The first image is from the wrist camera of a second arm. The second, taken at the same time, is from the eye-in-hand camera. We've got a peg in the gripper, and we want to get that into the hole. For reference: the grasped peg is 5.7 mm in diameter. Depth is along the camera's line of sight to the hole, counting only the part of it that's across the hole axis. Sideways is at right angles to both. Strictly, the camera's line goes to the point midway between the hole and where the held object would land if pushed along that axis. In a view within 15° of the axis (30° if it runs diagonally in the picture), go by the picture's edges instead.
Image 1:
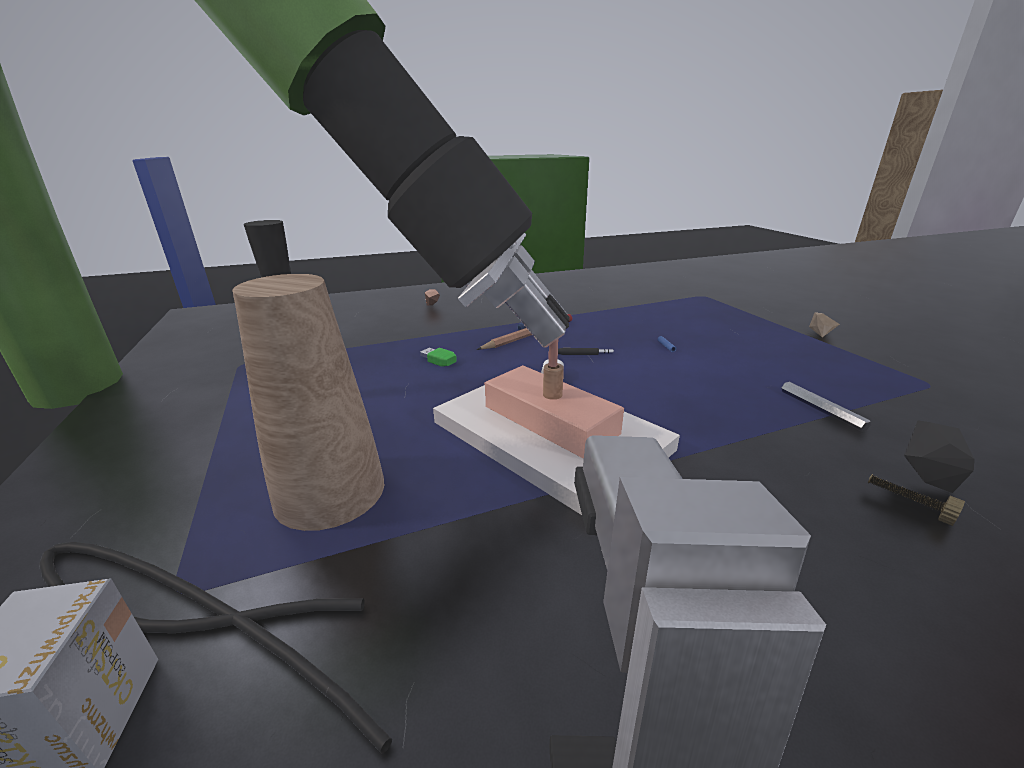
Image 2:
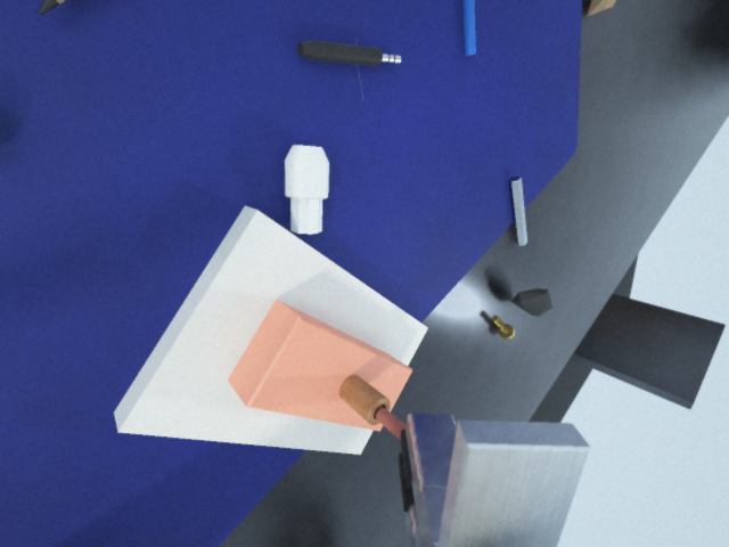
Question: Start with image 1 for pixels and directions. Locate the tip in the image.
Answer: (552, 366)

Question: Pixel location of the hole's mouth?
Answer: (553, 366)

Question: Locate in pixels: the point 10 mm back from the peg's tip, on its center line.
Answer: (553, 351)

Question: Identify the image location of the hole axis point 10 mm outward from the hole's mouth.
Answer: (554, 352)

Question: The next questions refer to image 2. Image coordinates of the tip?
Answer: (379, 412)

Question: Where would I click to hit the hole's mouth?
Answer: (380, 411)

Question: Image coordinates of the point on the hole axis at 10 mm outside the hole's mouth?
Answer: (396, 426)

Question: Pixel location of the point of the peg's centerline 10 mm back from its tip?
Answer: (396, 426)

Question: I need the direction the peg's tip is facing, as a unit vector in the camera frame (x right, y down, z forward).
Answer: [-0.65, -0.28, 0.71]

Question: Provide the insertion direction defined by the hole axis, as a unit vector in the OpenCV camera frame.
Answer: [-0.65, -0.28, 0.71]

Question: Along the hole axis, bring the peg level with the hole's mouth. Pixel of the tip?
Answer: (379, 412)

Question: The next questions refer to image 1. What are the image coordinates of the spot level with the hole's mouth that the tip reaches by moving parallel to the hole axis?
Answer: (552, 366)

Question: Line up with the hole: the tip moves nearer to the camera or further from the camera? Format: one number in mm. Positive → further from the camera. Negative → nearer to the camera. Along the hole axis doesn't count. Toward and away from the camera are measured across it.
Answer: 0.0

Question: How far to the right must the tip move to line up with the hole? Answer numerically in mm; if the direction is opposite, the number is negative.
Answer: 0.5

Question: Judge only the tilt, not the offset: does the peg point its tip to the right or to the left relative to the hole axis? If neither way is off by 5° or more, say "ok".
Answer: ok

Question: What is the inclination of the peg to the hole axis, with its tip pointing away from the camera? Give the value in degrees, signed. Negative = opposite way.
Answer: 0
